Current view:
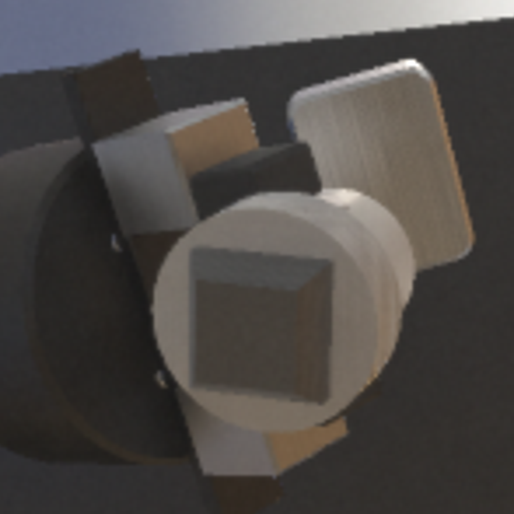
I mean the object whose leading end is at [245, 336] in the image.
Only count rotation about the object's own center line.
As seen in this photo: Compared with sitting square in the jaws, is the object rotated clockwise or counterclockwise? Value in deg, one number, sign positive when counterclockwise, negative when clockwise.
-19
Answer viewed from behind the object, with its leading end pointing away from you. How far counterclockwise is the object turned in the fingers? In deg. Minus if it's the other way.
19
